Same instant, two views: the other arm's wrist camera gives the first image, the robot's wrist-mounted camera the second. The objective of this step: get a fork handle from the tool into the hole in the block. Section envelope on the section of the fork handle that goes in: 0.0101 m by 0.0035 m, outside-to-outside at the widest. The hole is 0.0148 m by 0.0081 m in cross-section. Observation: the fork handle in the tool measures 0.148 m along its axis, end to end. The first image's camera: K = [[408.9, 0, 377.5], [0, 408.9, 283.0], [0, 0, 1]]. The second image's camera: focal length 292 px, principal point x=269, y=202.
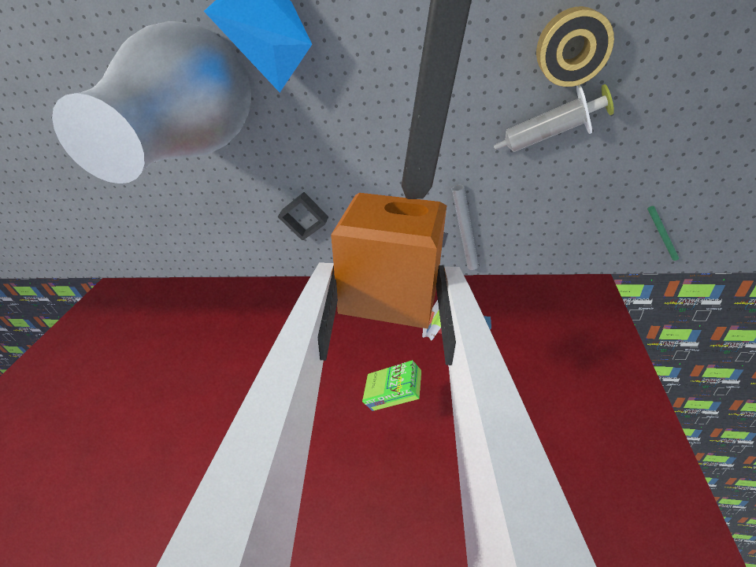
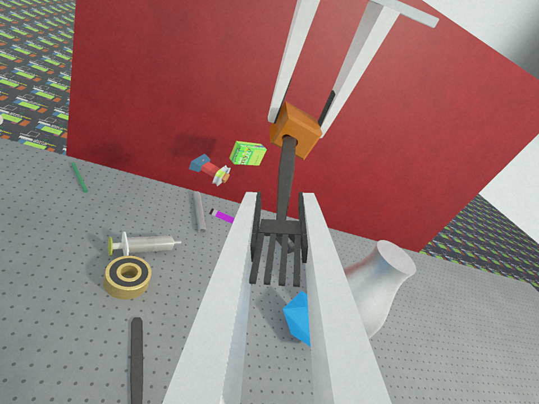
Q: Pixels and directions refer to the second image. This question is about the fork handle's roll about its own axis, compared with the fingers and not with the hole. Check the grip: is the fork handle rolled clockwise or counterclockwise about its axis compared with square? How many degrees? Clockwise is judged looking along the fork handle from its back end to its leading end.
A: 0°
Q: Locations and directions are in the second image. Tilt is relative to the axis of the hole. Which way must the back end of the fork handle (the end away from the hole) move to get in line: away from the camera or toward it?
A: Away from the camera
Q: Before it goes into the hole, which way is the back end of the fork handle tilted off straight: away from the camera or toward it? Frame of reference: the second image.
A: The back end is tilted 3° toward the camera.
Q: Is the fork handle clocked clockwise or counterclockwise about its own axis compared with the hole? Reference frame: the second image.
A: counterclockwise
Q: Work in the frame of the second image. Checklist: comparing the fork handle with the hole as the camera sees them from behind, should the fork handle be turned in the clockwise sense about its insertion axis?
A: Yes
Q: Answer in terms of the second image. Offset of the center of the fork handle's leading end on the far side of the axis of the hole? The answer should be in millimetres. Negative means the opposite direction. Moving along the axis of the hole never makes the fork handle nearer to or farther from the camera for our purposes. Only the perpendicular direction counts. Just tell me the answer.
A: -5
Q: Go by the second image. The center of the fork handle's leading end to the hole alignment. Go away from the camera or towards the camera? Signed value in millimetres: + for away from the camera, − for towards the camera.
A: 5
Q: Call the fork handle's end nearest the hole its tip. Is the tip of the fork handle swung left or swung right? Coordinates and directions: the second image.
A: It's swung right.
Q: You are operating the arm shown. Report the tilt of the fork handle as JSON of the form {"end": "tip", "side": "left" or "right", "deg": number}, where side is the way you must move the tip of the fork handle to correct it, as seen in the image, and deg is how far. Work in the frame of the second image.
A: {"end": "tip", "side": "left", "deg": 5}
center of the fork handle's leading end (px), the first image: x=414, y=197
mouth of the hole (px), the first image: x=406, y=208
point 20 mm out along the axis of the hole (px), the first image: x=409, y=150
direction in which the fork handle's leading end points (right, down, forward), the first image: [-0.11, 0.76, 0.64]
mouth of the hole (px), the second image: x=289, y=140
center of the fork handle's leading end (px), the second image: x=289, y=137
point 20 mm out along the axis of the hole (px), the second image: x=291, y=151
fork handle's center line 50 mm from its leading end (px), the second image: x=286, y=165
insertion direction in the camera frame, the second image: [-0.01, -0.58, 0.82]
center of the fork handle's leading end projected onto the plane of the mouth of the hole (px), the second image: x=289, y=134
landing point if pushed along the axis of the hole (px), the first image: x=413, y=216
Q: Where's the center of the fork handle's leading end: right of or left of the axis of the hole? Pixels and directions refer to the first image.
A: right
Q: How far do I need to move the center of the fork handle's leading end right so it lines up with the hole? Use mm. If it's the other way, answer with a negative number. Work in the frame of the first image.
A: -3
